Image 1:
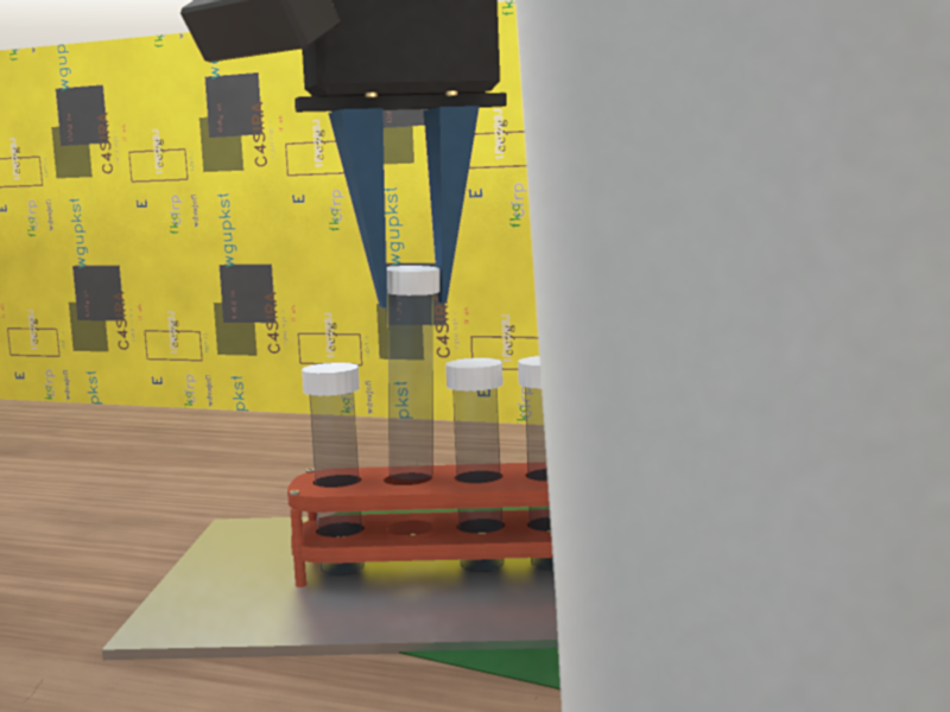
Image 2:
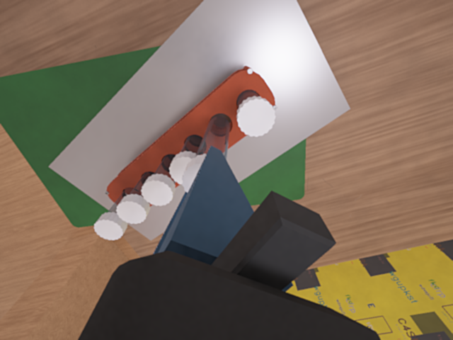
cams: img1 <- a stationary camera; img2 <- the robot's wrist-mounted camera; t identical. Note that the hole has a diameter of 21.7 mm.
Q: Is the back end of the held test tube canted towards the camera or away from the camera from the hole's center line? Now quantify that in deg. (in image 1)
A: 1° towards

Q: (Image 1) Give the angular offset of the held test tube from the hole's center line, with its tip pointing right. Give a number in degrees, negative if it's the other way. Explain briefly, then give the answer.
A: Tip at [411, 475]
50 mm back along its center line: [410, 364]
If it were straight, that would be at [405, 364]
The difference has a component of 5.5 px right
At about 2.3 px/mm, that's 5.5 / 2.3 = 2.4 mm
Its back end leans asin(2.4 / 50) = 3° that way, so its tip points left
Final answer: -3
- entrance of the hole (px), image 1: [407, 478]
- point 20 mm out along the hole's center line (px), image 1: [405, 434]
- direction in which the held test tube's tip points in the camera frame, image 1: [-0.01, 0.98, 0.18]
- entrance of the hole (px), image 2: [220, 125]
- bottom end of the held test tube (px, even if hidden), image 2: [219, 126]
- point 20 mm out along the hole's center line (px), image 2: [220, 132]
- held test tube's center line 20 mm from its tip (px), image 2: [217, 134]
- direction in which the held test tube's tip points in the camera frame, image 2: [0.05, -0.50, 0.86]
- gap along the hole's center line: 1.5 mm
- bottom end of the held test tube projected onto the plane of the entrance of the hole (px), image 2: [219, 126]
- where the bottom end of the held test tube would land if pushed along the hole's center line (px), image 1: [411, 478]
